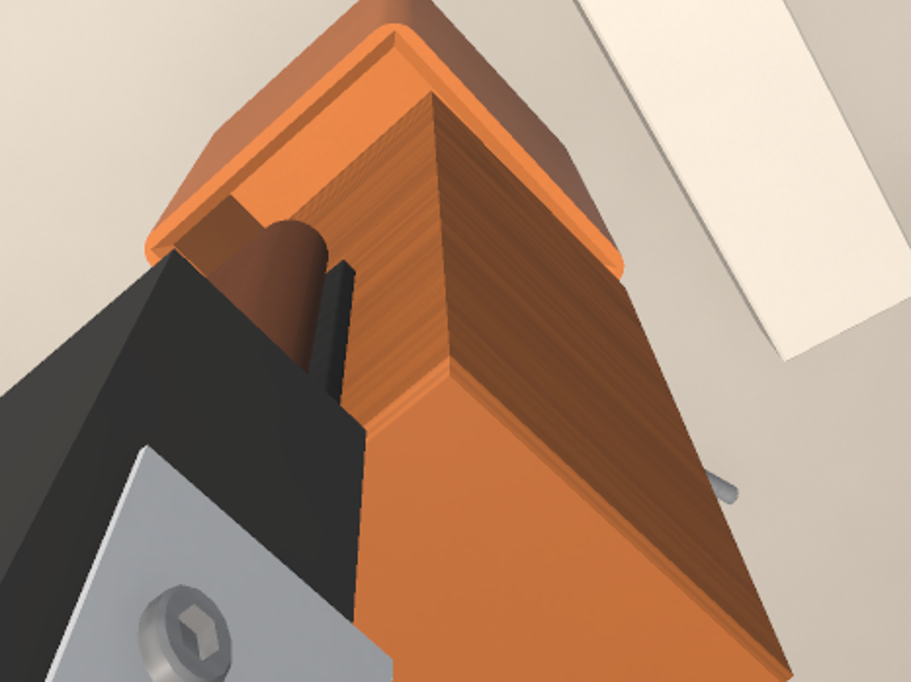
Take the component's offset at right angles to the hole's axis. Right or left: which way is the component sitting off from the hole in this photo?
right

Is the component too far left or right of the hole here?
right

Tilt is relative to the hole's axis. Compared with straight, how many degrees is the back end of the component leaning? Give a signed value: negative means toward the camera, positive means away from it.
+2°

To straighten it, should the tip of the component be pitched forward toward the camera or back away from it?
The tip should be pitched back away from the camera.

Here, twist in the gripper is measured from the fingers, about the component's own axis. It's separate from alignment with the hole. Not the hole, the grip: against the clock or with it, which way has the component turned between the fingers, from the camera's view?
against

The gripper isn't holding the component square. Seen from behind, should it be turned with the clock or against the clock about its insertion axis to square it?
It should be turned with the clock.

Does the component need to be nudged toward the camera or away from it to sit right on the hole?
Toward it

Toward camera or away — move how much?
1.0 mm toward the camera.
